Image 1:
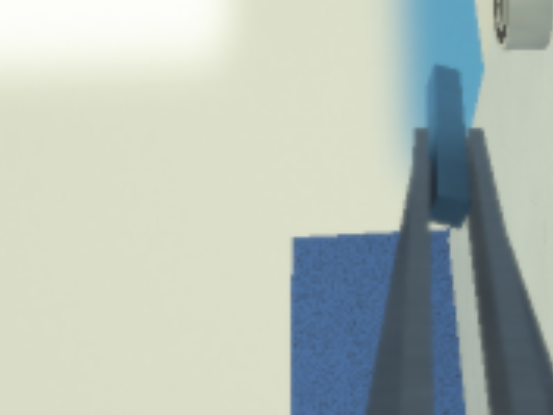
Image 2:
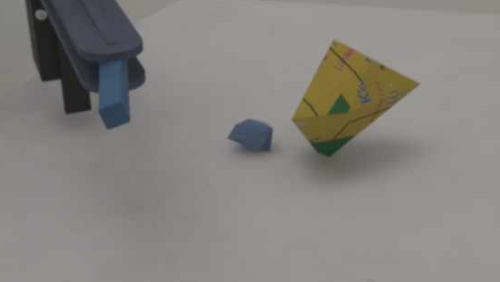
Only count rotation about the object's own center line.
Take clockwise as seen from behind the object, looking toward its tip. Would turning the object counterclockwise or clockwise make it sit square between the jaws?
counterclockwise
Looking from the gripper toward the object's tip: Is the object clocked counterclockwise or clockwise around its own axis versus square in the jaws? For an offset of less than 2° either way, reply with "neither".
clockwise
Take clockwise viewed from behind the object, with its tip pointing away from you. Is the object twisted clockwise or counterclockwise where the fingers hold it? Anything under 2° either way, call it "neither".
clockwise
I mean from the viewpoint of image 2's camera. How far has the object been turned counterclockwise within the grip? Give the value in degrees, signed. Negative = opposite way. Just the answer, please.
17
